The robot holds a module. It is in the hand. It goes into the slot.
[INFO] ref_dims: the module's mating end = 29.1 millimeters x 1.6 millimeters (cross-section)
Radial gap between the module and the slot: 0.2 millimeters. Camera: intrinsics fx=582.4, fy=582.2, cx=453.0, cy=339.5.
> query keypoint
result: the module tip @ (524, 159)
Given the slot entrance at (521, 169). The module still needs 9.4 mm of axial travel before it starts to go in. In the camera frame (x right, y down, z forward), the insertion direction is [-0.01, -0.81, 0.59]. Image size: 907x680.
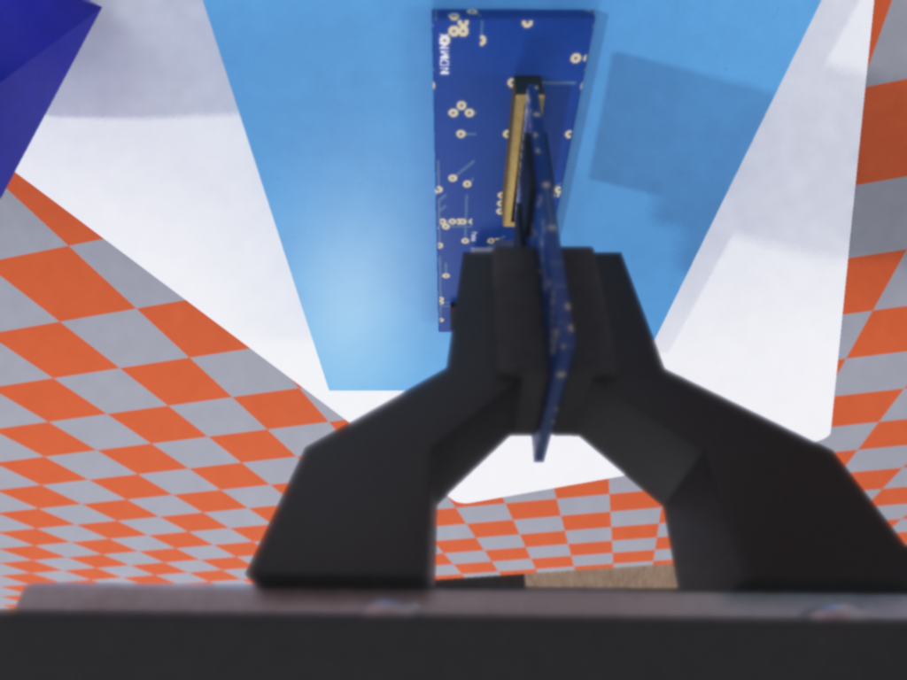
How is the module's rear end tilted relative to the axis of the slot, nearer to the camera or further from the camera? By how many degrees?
nearer, 2 degrees
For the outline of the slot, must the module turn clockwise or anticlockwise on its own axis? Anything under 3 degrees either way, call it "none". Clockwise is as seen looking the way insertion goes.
none
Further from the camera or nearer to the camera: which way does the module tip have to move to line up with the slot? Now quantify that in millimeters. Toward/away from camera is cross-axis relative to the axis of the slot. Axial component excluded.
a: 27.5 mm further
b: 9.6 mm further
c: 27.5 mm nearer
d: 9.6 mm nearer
b
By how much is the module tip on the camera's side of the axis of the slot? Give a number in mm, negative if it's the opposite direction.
9.6
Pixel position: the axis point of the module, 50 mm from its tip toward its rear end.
(548, 387)
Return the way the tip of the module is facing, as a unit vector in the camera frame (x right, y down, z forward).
[0.01, -0.80, 0.61]
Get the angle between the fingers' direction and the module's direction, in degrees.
0 degrees
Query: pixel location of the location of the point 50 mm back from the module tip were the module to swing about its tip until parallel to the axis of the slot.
(553, 392)
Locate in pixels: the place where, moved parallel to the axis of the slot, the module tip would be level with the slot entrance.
(520, 128)
